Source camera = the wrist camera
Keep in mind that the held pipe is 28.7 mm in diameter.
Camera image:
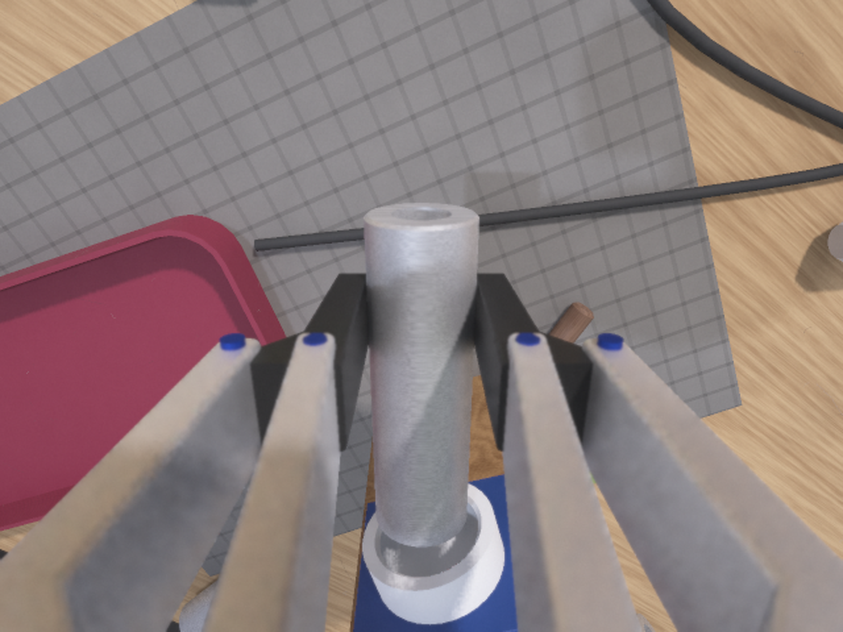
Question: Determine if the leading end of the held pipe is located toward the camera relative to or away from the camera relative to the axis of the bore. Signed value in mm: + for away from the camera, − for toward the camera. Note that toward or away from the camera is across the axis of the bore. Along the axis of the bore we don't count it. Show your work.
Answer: Tip at [421, 511], bore at [427, 528]
Gap along the axis ≈ 5.1 mm
Pushed straight in, it lands at [425, 523]
Its miss has a component of 5.9 px away from the camera
Scale that way ≈ 2.38 px/mm
Offset = 5.9 / 2.38 = 2.5 mm
Answer: 2.5

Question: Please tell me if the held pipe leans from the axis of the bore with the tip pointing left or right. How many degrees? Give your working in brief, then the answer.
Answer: Tip at [421, 511]
50 mm back along its center line: [421, 372]
If it were straight, that would be at [374, 383]
The difference has a component of 48.2 px right
At about 3.59 px/mm, that's 48.2 / 3.59 = 13.4 mm
Its tail end leans asin(13.4 / 50) = 16° that way, so its tip points left
Answer: Left, 16 degrees
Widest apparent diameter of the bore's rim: 103 px
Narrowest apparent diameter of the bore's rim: 78 px
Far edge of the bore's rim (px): [415, 495]
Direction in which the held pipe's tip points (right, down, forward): [0.00, 0.92, 0.39]
